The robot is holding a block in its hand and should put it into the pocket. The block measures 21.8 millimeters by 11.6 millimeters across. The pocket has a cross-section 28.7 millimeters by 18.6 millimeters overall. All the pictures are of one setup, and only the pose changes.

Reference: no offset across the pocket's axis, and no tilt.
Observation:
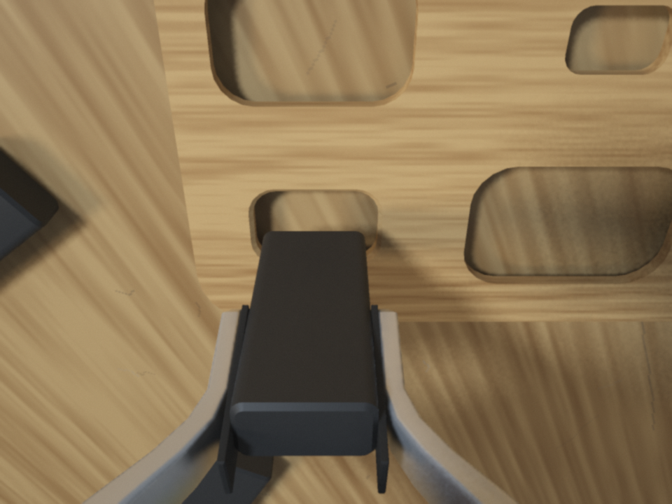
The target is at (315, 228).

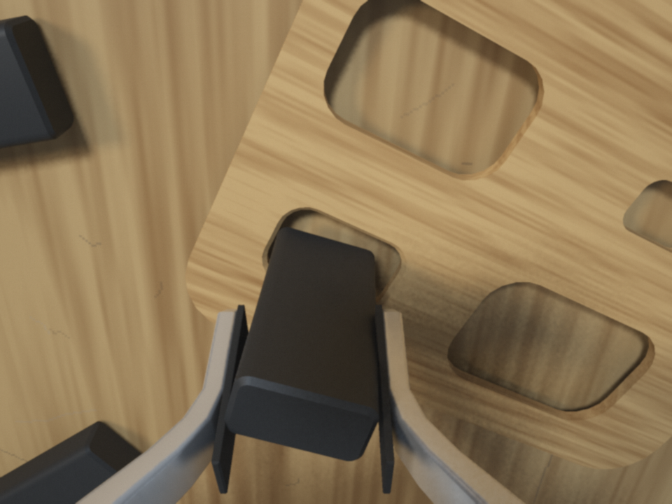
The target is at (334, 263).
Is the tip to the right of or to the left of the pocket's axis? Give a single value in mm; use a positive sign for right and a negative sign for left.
-3
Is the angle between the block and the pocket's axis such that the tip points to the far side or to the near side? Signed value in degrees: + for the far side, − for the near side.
1
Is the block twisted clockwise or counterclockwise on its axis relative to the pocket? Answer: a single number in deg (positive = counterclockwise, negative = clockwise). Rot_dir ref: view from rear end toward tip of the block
10
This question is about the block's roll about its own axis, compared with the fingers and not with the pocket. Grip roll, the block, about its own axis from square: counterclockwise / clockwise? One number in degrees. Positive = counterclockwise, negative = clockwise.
-17
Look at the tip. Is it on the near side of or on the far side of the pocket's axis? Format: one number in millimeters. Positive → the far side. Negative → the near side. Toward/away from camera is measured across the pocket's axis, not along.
-1

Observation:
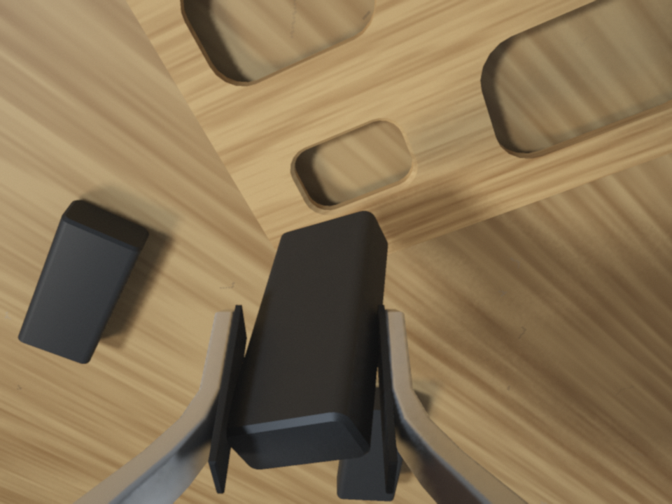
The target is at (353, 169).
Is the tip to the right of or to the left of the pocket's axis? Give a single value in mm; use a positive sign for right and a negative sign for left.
-5
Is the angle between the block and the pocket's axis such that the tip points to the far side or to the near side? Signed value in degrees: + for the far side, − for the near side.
-7
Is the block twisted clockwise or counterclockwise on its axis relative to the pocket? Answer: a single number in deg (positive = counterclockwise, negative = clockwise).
0
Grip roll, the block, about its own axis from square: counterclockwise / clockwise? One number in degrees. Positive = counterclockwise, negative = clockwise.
24
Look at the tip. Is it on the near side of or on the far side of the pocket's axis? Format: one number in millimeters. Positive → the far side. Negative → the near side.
3

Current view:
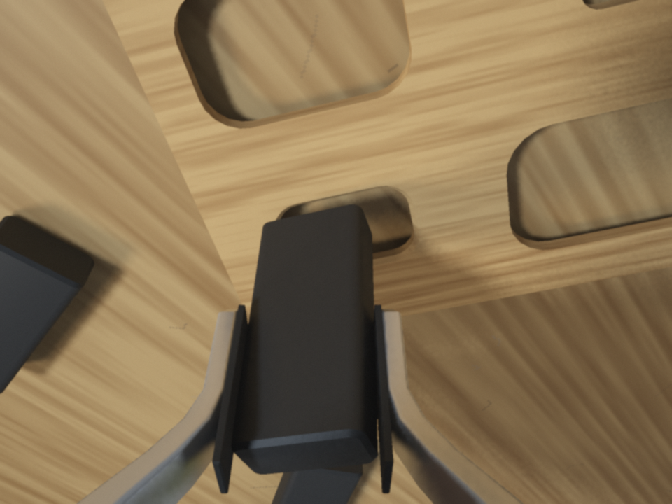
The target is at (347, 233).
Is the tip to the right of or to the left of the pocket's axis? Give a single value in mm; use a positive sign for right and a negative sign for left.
-6
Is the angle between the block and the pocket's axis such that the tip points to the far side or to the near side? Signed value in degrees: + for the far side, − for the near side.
-10
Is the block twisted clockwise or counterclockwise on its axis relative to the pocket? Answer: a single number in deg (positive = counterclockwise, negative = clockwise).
4
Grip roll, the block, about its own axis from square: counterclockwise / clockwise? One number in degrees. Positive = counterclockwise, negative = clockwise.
18
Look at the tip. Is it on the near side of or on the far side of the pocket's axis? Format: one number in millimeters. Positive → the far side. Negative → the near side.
-4

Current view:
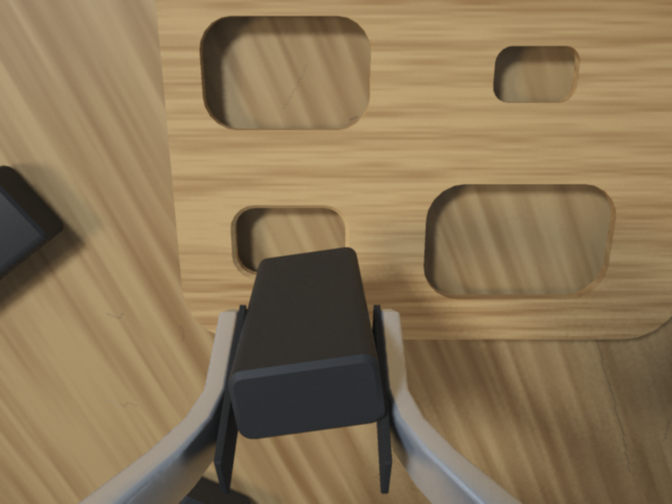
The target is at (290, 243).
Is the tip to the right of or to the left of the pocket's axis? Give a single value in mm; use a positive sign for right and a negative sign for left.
6
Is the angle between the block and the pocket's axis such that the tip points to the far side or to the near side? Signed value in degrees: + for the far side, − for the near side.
0
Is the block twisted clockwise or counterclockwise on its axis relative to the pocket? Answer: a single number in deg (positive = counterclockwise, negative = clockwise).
8
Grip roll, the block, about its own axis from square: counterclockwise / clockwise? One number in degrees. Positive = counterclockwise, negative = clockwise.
8
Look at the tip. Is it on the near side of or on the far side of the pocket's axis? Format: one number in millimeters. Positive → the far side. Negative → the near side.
-1

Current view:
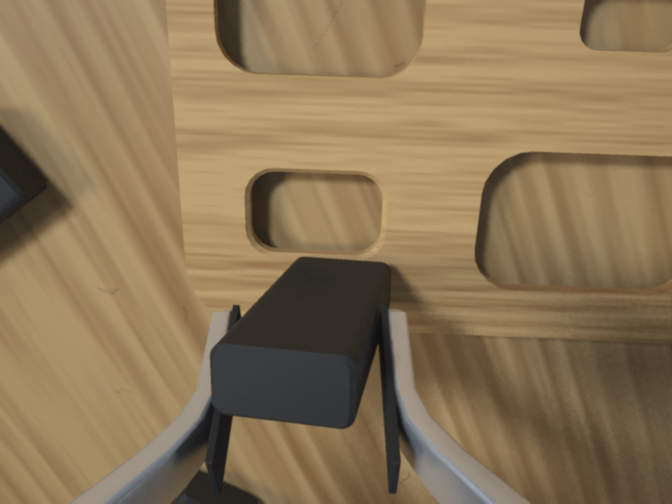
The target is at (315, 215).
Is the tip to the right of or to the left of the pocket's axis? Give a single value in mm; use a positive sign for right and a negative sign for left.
8
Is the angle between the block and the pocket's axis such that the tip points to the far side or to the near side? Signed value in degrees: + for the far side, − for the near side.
6
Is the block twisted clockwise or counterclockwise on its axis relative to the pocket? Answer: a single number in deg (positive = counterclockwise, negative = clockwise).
2
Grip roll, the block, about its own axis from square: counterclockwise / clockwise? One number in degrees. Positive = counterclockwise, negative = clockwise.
-1
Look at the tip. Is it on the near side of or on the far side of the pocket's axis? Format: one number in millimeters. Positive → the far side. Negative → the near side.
14

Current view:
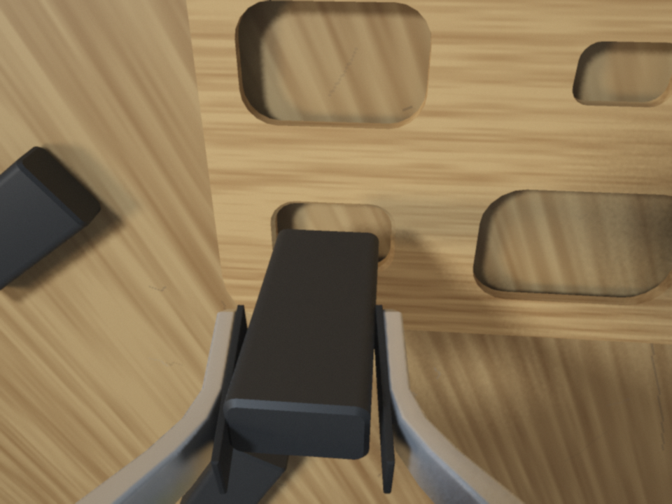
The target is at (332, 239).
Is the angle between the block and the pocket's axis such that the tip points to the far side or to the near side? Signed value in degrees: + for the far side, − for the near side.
0
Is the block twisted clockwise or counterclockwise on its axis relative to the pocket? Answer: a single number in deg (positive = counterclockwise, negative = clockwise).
0
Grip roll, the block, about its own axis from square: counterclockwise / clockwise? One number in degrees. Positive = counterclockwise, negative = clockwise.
0
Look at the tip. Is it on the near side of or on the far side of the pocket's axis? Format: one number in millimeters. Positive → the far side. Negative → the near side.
-7

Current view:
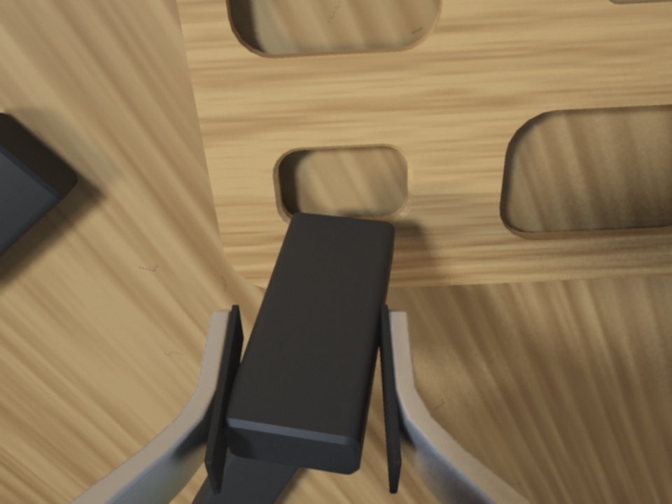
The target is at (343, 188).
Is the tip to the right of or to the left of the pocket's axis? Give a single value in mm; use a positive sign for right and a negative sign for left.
0
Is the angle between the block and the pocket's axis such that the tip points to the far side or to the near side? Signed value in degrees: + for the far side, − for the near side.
-12
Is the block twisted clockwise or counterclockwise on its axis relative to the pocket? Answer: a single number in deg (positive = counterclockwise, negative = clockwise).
-3
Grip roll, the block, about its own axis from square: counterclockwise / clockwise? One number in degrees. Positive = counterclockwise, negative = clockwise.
1
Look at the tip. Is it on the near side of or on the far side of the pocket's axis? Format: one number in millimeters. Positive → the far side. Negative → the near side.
6
